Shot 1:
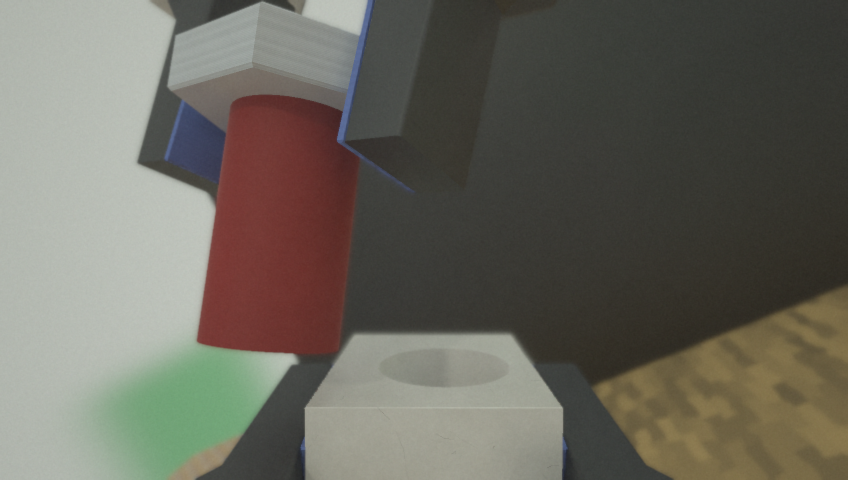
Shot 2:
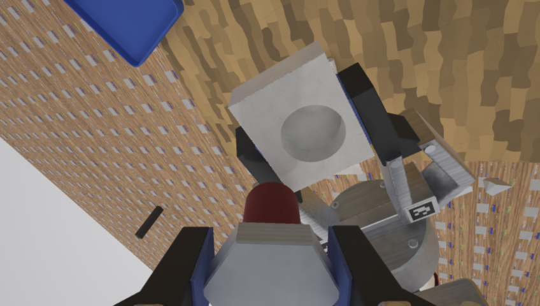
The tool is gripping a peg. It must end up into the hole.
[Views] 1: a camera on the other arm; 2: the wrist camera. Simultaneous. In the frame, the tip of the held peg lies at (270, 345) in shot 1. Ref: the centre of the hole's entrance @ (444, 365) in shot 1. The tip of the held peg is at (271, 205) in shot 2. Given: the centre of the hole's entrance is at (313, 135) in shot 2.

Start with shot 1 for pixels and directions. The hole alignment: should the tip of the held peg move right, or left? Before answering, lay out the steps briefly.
Leading end at (270, 345), hole at (444, 365)
Gap along the axis ≈ 8.2 mm
Pushed straight in, it lands at (271, 395)
Its miss has a component of 171.8 px left
Scale that way ≈ 5.69 px/mm
Offset = 171.8 / 5.69 = 30.2 mm
Final answer: right
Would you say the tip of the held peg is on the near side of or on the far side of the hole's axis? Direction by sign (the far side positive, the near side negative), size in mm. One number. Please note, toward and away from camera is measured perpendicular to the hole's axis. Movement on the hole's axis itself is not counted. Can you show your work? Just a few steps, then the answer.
Shot 1: leading end at (270, 345), hole at (444, 365)
Shot 2: leading end at (271, 205), hole at (313, 135)
Let g be the gap along the axis, d the offset away from shot 1's camera, and s the offset to the right in shot 1
s ≈ -30.2 mm
In shot 1 it looks 2.9 mm out along the axis: 0.96 g + 0.28 d + 0.05 s = 2.9
In shot 2 it looks 24.0 mm out along the axis: 0.51 g - 0.79 d - 0.33 s = 24.0
Solving: g = 8.2 mm, d = -12.5 mm
Final answer: -12.5
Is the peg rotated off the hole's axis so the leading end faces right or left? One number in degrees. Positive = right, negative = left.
-6
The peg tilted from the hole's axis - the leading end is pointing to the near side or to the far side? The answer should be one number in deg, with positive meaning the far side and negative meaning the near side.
-9
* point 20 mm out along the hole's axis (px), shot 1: (444, 262)
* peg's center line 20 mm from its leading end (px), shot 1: (286, 222)
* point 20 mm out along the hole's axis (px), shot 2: (320, 165)
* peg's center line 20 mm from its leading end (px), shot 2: (271, 235)
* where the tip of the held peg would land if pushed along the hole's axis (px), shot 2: (271, 192)
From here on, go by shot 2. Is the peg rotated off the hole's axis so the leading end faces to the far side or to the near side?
far side
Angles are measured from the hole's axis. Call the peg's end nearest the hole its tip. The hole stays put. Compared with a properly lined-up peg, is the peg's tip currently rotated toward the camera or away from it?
The tip is rotated 11° away from the camera.
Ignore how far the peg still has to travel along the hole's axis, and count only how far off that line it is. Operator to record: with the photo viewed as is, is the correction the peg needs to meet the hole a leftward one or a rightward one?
Rightward
